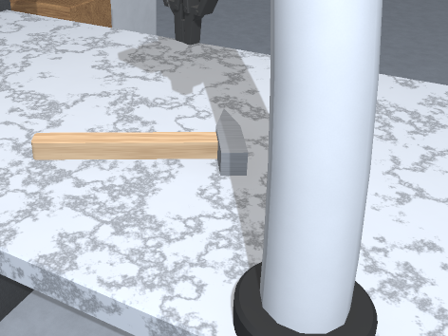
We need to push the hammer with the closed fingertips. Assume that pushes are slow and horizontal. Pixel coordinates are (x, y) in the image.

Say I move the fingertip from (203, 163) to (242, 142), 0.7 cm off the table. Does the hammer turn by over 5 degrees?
Yes.
